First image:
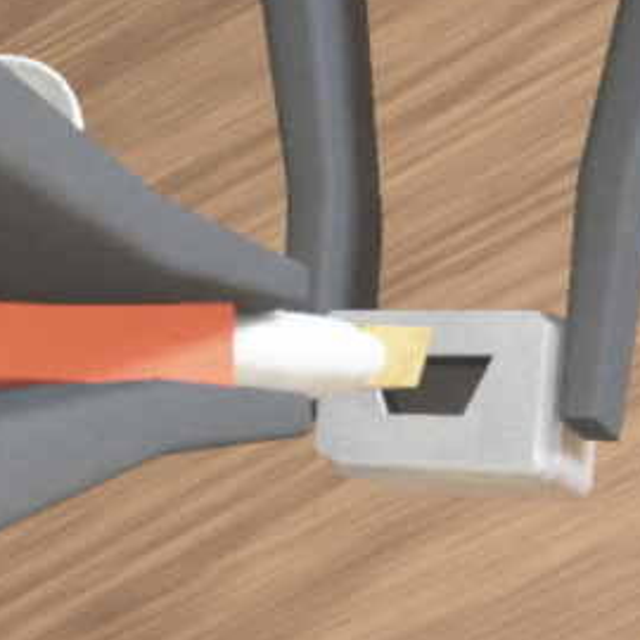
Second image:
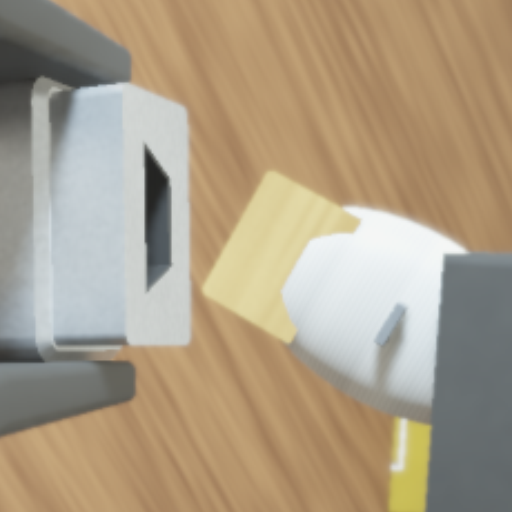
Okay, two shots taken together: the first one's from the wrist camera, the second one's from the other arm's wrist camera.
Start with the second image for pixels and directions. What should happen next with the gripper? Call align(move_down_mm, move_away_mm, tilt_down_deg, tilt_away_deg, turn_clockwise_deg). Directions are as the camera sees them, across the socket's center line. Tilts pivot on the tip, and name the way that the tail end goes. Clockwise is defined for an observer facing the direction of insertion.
align(-1.5, 1.2, -32, -5, 3)
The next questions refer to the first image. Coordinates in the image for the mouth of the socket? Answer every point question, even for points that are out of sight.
[425, 384]
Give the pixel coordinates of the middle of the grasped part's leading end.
[391, 361]
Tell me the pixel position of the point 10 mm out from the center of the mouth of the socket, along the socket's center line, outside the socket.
[402, 369]
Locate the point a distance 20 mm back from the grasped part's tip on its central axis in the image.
[238, 356]
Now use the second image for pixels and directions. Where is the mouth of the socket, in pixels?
[158, 220]
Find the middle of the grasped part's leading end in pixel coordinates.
[241, 231]
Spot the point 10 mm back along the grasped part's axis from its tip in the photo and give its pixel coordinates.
[335, 284]
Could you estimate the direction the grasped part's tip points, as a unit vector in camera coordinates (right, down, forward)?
[-0.80, -0.52, 0.30]
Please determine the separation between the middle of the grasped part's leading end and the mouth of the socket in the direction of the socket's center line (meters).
0.0087
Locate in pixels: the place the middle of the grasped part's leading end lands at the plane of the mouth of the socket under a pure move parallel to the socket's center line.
[154, 236]
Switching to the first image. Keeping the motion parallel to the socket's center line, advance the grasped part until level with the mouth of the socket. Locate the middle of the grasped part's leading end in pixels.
[411, 375]
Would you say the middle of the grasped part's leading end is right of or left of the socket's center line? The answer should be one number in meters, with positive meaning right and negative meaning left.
-0.0015
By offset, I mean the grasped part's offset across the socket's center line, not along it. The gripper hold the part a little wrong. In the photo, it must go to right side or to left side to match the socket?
Right side
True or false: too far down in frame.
False
